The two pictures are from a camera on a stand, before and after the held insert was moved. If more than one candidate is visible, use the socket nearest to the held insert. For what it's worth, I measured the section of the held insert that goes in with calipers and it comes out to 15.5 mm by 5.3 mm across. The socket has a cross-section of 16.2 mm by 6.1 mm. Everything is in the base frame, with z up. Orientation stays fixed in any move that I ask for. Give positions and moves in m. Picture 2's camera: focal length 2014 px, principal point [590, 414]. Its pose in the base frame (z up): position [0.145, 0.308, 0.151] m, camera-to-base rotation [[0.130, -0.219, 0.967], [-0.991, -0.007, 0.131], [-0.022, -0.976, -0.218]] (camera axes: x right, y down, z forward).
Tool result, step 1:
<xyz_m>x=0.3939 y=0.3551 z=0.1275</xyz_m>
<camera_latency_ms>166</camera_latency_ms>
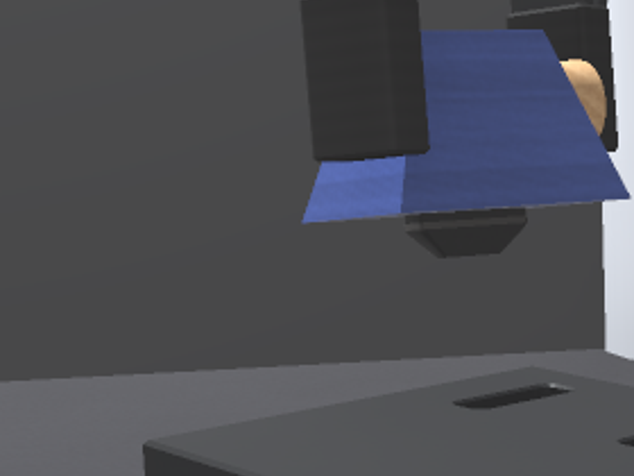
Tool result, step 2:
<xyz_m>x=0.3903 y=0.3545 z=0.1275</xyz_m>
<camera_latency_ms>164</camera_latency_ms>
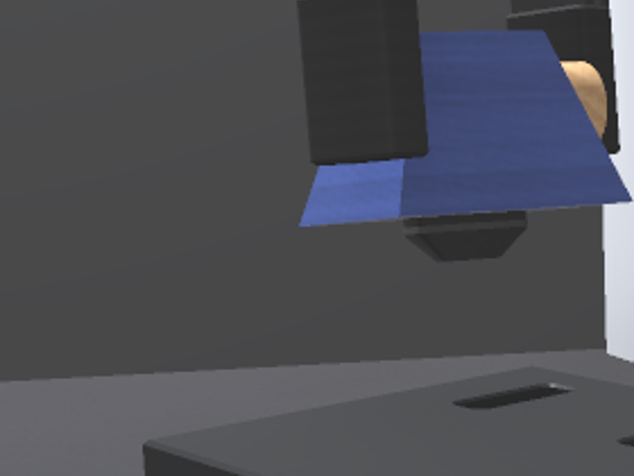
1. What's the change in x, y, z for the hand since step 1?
x=-0.0036 y=-0.0006 z=0.0000

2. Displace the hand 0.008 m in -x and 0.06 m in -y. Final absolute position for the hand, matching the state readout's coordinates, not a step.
x=0.3823 y=0.2945 z=0.1275

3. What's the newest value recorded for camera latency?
164 ms
